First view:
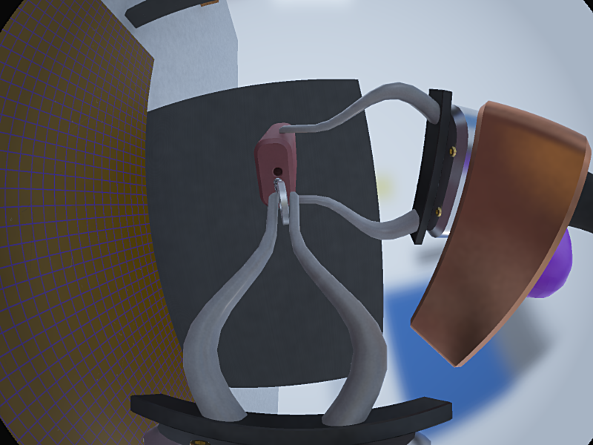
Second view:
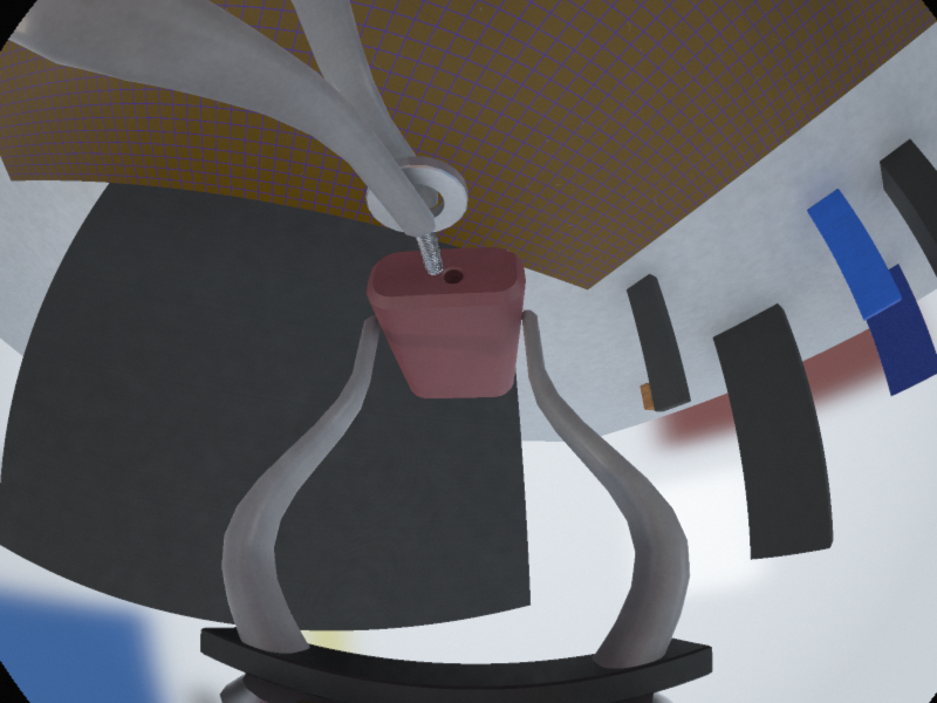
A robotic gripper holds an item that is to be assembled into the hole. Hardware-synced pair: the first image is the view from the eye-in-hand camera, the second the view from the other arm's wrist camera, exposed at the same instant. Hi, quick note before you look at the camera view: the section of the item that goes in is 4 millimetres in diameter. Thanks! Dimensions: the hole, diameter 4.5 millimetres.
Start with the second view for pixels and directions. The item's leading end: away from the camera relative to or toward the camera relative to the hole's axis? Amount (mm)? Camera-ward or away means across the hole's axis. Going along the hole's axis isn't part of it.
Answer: Away, 0.8 mm

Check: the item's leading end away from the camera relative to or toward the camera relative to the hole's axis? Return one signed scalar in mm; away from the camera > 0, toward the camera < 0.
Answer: 0.8

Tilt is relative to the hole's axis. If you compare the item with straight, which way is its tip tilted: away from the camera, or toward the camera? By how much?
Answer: Away from the camera, 11 degrees

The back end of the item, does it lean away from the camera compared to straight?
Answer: No

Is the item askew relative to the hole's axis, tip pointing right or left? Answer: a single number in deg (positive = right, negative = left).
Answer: 2

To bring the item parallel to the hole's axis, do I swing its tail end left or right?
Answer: Right

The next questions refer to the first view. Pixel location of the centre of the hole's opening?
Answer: [277, 172]

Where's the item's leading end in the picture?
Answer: [277, 181]

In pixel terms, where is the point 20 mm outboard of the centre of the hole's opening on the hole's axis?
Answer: [272, 189]

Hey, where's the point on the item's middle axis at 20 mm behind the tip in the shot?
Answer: [282, 200]

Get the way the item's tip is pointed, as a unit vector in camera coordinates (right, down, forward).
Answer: [-0.20, -0.55, 0.81]

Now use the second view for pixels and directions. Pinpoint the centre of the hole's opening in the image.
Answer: [453, 275]

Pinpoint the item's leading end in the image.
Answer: [434, 268]

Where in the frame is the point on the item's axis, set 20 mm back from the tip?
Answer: [419, 207]

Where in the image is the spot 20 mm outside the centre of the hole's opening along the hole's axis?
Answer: [443, 203]

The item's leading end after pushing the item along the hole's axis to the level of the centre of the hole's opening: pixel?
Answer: [435, 275]

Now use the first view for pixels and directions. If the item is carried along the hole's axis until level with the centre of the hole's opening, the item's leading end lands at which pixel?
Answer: [278, 179]

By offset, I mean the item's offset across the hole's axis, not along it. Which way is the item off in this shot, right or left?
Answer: It's off to the right.

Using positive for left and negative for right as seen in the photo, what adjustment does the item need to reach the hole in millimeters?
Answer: +1.1 mm
